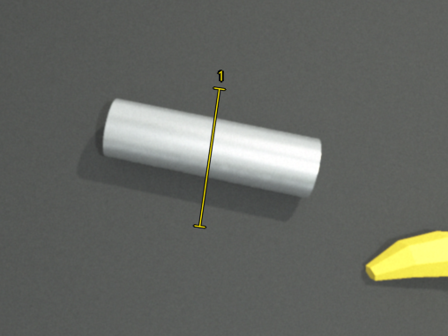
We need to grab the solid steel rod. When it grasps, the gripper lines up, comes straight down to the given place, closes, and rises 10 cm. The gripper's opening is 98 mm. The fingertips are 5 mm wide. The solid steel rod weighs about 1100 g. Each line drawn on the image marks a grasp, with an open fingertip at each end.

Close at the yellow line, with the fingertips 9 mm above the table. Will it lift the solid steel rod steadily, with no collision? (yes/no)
yes
